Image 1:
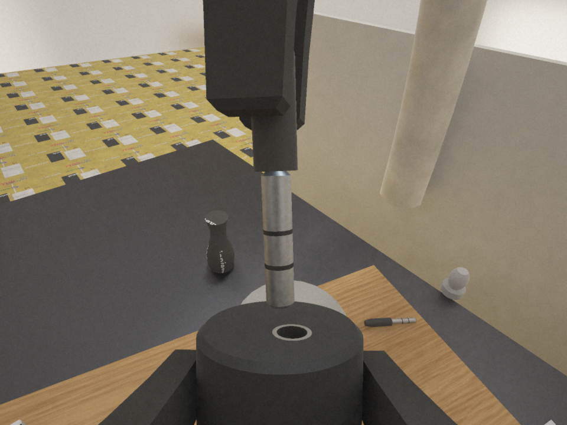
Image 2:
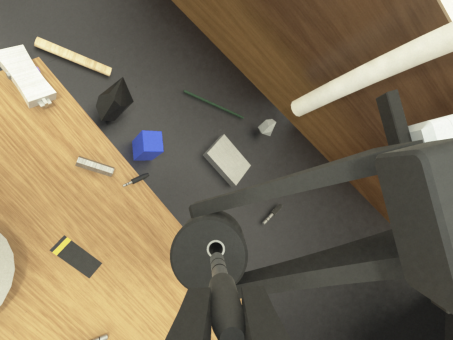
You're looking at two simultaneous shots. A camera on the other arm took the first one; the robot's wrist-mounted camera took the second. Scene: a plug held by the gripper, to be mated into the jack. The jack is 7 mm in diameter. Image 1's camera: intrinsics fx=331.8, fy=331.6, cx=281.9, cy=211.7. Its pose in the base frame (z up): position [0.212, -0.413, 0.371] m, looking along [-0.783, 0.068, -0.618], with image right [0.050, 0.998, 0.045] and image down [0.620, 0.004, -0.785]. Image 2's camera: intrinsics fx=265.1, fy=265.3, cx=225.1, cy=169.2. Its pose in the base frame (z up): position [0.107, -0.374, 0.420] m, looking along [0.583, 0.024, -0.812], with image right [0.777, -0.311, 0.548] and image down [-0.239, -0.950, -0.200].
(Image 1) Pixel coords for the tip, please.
(280, 304)

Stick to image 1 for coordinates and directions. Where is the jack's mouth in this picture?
(292, 332)

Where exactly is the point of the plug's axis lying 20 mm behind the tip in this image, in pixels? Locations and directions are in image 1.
(277, 217)

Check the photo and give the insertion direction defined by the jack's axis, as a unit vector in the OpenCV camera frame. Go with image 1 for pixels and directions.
[-0.01, 1.00, 0.05]

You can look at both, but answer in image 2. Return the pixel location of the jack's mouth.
(215, 249)

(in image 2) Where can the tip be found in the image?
(216, 258)

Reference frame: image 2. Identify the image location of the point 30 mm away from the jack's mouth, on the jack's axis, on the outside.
(212, 270)

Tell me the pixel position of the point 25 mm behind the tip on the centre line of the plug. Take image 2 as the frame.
(220, 280)

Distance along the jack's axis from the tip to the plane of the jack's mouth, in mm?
6.3 mm

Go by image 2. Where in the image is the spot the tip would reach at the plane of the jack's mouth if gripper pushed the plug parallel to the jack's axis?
(217, 254)

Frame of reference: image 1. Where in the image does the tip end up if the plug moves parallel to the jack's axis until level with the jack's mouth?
(280, 332)

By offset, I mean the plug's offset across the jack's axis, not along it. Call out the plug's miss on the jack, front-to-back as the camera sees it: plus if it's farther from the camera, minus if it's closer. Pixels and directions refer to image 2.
+2.4 mm

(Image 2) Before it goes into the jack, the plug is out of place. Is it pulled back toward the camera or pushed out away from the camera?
Pushed out

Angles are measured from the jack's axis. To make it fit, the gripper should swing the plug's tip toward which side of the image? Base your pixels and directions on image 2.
Right

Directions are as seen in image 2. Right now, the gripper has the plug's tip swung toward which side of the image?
Left

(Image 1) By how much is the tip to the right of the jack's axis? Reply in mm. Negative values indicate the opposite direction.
-2.7

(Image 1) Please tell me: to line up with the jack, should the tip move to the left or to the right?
right
